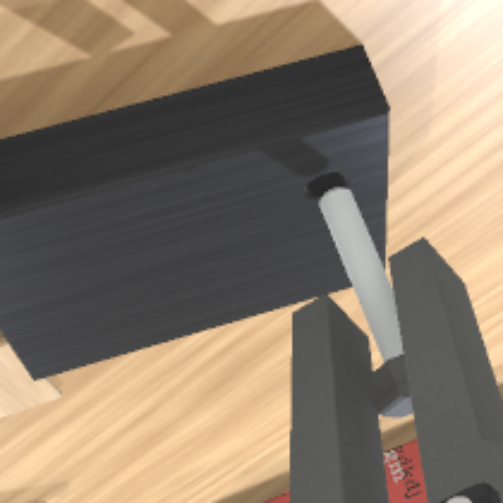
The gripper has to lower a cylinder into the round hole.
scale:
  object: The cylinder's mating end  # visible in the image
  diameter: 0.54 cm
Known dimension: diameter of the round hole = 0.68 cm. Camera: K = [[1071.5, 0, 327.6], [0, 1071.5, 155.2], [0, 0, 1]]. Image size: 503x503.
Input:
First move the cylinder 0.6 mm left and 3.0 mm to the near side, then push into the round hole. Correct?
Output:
No. That move goes the wrong way. Swing the cylinder's rear end 2 degrees left and 6 degrees to the near side, pivoting on its tip. Move the cylinder 0.6 mm left and 3.0 mm to the far side. Then guide it straight in.
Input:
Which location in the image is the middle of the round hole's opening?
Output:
(326, 186)
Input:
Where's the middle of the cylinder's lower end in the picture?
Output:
(333, 193)
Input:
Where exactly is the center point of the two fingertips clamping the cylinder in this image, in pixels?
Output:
(378, 299)
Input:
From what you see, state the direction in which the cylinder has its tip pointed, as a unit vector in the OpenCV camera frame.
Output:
[-0.35, -0.82, 0.45]
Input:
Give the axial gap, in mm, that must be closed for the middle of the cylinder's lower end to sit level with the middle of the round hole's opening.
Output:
3.5 mm
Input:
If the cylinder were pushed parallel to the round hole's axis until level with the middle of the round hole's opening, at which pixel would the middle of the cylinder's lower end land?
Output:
(326, 176)
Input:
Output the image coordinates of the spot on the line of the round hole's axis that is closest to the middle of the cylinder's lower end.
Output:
(333, 203)
